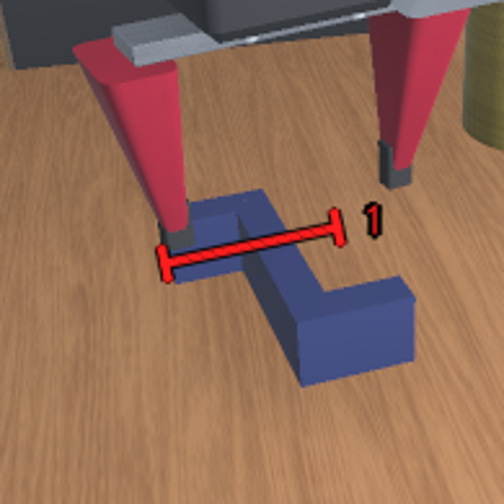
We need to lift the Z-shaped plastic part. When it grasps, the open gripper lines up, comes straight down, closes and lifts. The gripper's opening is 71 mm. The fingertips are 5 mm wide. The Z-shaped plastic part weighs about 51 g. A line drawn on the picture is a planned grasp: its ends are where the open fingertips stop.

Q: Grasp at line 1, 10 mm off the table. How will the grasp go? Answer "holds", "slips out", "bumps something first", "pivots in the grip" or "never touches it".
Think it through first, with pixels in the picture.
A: Open fingertips: (164, 263) and (337, 227)
Way in: clear.
The fingers overlap it by 17 mm from their tips.
Width at the pads: 41 mm
Once gripped, the pads press on it head-on.
Weight: about 51 g
Center of mass: (280, 280), 36 mm horizontally from the middle of where it's gripped
The pads can hold that.
Answer: holds
